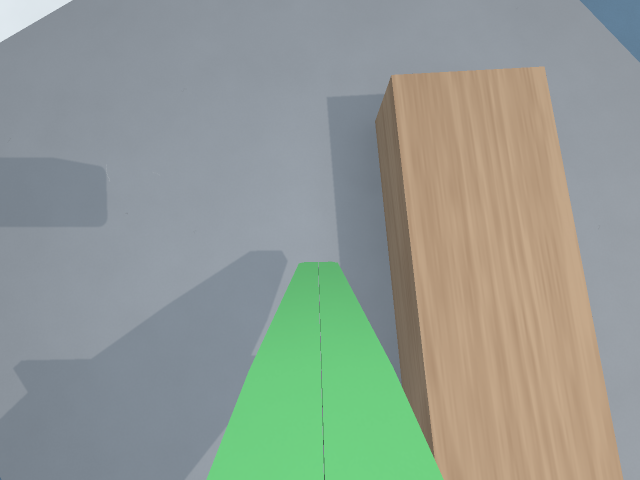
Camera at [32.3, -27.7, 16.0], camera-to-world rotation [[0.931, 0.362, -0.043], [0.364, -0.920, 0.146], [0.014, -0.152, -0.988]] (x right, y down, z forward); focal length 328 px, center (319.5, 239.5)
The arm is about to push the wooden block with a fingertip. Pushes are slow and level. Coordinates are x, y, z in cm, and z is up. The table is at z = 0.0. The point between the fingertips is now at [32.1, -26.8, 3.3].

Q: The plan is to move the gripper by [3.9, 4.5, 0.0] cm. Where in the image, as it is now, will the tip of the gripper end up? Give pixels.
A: [447, 198]

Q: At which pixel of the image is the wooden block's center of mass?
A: [473, 265]

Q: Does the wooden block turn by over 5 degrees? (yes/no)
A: yes
